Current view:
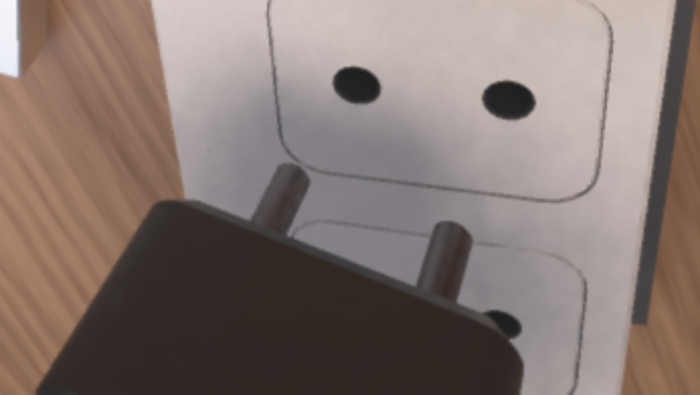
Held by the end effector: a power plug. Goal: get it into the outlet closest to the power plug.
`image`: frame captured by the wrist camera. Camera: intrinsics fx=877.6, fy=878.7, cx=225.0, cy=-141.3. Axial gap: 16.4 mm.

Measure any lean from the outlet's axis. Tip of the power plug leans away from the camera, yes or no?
No

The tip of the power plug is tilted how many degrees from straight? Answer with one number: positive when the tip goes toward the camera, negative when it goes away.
+5°
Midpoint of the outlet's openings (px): (430, 92)
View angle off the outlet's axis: 41 degrees
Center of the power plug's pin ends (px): (371, 201)

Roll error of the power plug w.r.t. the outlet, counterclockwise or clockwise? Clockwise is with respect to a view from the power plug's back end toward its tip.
Clockwise
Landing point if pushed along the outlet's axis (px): (387, 103)

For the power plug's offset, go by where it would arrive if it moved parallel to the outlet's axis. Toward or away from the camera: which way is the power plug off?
Away from the camera

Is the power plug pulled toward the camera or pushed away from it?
pushed
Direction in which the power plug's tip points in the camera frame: [0.43, -0.48, 0.76]

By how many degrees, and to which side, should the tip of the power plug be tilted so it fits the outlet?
10° to the left

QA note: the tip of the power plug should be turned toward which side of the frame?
Left
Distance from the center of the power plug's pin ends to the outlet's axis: 6.1 mm
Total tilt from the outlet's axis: 11 degrees
